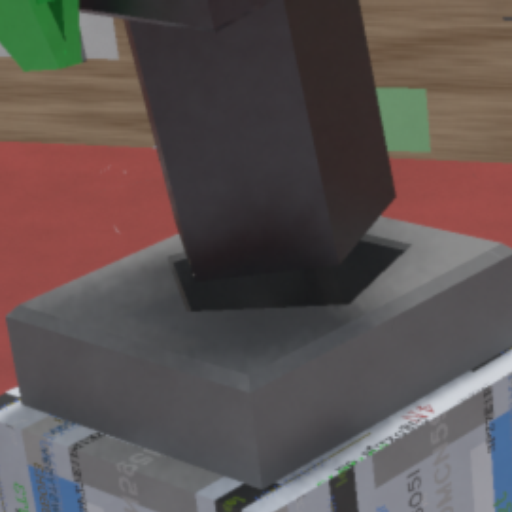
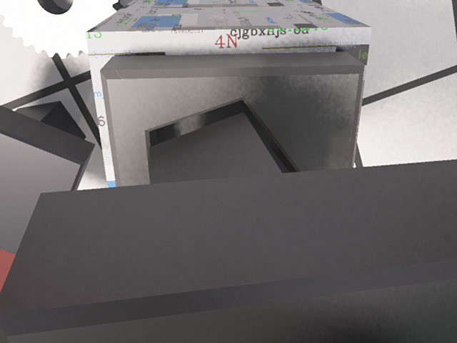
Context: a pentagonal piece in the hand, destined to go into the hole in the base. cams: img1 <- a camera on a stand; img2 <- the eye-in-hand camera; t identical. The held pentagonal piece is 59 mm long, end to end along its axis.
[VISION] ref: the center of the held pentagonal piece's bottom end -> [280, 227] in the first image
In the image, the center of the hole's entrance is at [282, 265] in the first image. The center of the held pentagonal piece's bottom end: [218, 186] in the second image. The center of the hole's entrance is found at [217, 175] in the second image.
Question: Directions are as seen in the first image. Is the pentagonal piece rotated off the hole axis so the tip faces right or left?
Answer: right

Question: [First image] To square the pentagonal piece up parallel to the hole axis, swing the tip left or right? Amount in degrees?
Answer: 6° left

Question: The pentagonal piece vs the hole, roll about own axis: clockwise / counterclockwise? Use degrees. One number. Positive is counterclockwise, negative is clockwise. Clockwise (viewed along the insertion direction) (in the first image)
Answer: -1

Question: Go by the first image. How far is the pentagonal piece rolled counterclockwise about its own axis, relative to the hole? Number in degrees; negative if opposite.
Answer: -1

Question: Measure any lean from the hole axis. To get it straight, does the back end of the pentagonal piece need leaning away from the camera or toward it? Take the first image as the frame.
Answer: Away from the camera

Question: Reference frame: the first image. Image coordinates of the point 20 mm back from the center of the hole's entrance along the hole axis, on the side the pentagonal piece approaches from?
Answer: [267, 129]

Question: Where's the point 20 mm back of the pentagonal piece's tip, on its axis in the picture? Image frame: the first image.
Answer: [250, 94]

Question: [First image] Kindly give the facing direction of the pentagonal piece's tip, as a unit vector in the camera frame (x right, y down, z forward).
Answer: [0.19, 0.82, 0.54]

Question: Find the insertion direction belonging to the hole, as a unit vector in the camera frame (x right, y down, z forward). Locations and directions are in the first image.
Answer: [0.10, 0.88, 0.47]

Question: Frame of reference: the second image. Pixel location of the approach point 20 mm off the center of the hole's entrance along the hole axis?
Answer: [220, 223]

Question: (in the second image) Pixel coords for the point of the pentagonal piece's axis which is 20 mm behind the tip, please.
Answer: [236, 240]

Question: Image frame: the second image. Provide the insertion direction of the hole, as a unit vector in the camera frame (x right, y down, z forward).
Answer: [-0.05, -0.44, 0.90]

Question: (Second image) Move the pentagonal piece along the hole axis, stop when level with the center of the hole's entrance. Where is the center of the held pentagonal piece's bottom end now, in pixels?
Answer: [217, 173]

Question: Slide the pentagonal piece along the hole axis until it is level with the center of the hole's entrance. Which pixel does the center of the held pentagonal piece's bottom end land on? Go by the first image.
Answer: [284, 266]
